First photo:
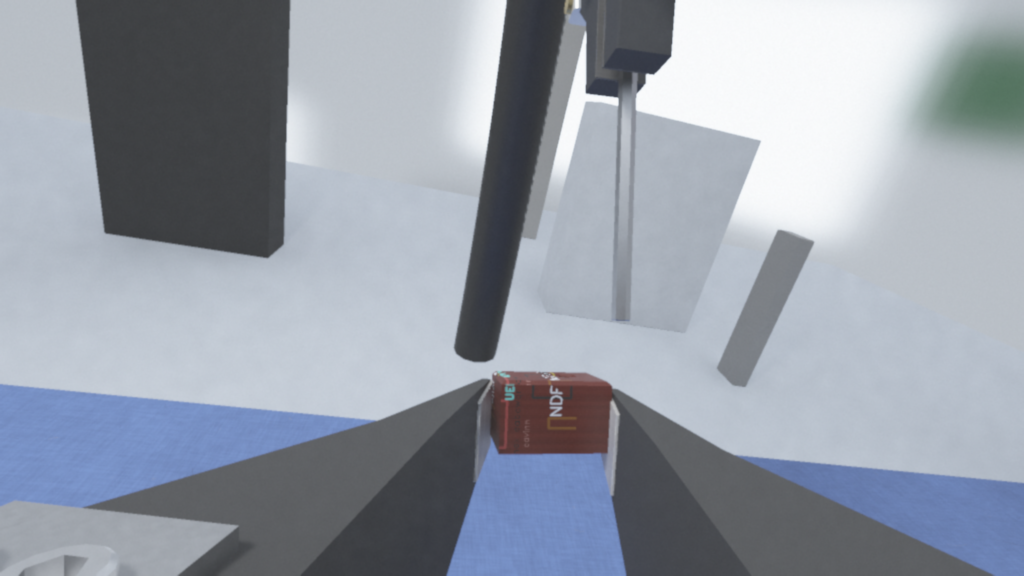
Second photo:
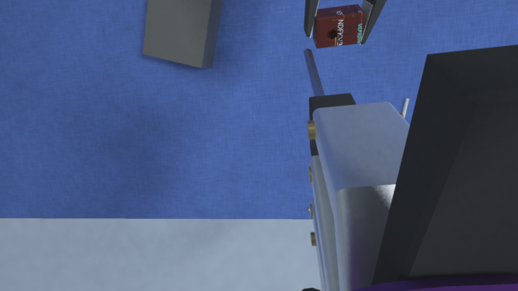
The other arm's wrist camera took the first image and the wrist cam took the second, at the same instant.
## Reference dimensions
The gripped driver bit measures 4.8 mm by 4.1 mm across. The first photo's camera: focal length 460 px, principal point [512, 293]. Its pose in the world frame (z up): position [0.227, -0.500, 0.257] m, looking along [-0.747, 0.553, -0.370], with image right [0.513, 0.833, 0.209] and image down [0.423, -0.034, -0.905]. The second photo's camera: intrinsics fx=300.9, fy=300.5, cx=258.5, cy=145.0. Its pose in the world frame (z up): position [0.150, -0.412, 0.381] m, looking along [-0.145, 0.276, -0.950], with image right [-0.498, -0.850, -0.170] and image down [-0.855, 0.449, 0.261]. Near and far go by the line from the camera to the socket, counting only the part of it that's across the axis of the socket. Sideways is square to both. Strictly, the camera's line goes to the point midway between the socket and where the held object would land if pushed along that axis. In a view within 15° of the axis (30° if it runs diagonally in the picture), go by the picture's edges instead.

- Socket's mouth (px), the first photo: [563, 375]
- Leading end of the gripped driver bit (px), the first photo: [620, 320]
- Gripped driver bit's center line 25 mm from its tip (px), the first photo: [623, 224]
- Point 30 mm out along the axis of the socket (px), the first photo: [567, 253]
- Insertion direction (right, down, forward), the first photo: [-0.04, 1.00, -0.04]
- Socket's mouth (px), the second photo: [332, 35]
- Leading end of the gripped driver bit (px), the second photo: [307, 52]
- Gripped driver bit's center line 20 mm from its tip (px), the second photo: [312, 69]
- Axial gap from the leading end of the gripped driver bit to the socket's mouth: 13.9 mm
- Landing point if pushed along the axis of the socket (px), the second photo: [304, 42]
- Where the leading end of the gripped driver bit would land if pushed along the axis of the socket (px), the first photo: [619, 375]
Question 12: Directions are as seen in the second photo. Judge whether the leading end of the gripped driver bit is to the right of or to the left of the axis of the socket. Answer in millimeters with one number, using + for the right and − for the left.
-15.2
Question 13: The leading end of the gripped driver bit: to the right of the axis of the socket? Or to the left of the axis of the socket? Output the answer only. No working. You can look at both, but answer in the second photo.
Left
